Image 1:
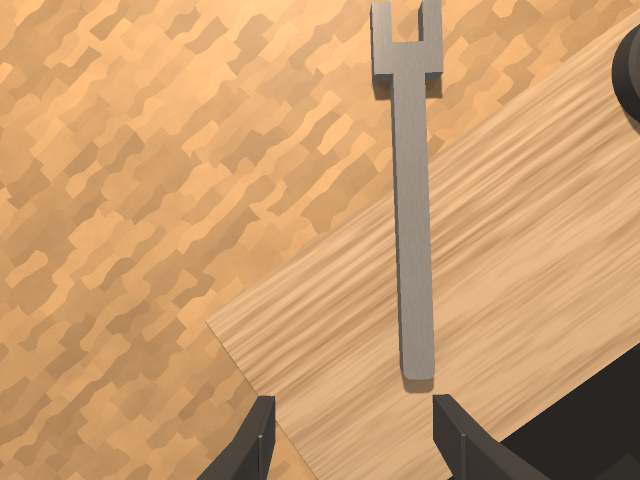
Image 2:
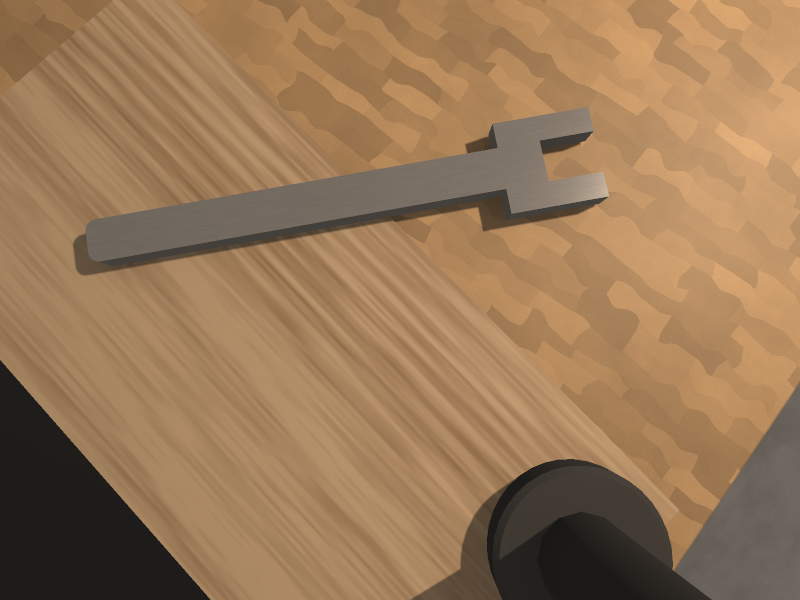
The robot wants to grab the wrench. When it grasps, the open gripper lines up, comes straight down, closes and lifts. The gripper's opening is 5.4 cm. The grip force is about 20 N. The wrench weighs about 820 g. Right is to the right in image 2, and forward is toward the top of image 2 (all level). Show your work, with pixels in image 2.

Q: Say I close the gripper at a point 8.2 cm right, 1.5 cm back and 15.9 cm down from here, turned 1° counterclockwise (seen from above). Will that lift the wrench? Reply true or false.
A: Open fingertips: (294, 107) and (309, 199)
Their height above the table: 1.0 cm
Way in: a finger hits the wrench at (294, 200).
Answer: false
